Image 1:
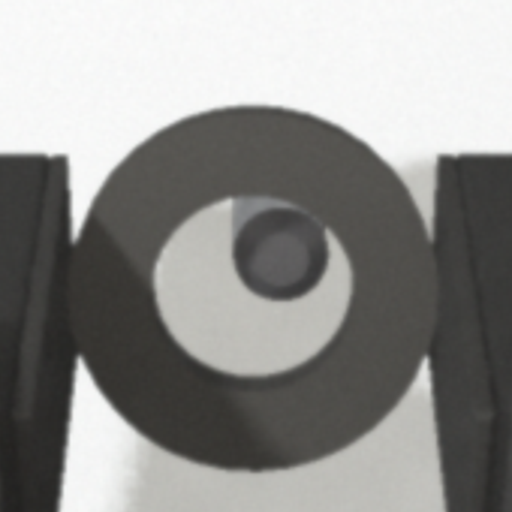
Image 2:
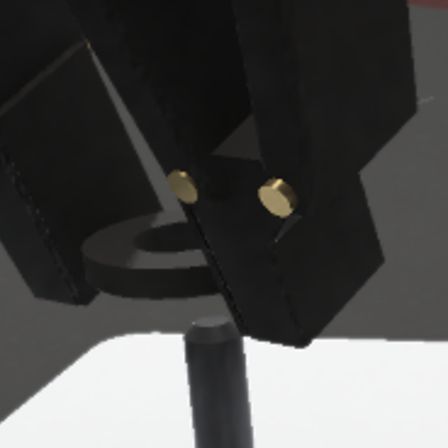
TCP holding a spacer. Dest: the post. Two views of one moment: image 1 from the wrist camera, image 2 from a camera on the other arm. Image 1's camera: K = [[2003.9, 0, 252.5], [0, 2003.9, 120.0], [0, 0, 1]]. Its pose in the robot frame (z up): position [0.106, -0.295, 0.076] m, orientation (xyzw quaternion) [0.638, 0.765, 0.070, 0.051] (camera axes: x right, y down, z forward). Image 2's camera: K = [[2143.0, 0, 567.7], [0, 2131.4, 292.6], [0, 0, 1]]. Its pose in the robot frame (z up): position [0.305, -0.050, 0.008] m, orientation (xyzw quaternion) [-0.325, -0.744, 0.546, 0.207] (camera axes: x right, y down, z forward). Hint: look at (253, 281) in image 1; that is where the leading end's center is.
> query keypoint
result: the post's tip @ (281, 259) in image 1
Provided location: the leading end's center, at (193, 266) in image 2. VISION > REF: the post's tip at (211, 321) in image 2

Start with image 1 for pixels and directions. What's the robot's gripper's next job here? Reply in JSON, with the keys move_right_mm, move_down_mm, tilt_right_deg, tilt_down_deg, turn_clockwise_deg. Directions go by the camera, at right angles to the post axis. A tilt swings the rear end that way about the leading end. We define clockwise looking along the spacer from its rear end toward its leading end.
{"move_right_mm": 2.5, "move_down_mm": 0.1, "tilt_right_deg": 1, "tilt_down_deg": 0, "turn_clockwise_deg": 0}
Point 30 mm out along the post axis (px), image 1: (292, 363)
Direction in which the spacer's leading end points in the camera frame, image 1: [0.00, -0.18, 0.98]
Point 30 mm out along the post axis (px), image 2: (189, 110)
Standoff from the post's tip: 7.6 mm
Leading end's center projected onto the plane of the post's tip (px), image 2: (199, 318)
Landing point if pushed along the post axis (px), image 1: (252, 258)
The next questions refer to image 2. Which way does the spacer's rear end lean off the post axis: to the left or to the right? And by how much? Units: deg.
Left, 1°
